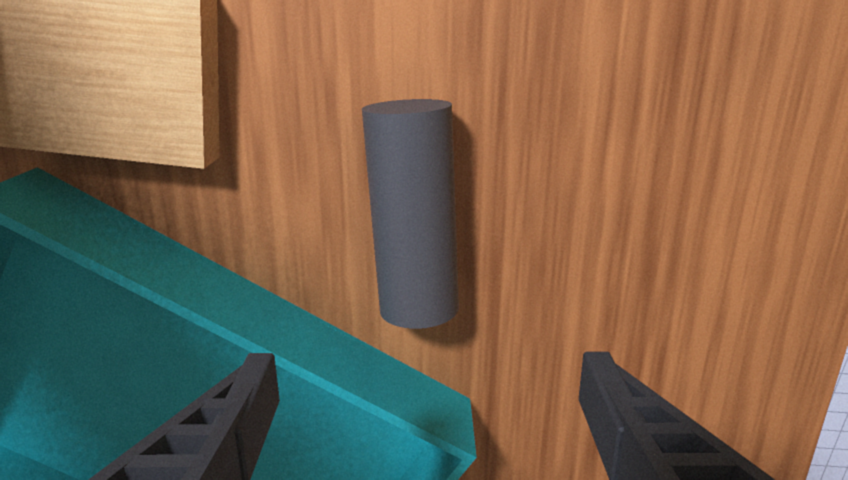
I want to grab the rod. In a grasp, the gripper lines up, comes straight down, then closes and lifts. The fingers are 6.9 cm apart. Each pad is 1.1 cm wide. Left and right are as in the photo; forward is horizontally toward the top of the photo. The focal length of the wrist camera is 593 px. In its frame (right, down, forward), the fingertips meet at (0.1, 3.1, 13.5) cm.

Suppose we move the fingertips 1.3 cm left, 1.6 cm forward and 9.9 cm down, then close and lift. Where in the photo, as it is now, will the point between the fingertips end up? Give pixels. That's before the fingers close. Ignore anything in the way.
(393, 187)

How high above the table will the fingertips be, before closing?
1.2 cm

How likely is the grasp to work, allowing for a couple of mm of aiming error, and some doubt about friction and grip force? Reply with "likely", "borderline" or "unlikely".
likely

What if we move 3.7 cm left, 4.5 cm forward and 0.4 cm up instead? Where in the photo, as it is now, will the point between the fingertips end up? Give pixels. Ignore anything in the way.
(236, 193)

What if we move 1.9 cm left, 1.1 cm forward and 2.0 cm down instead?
(354, 292)
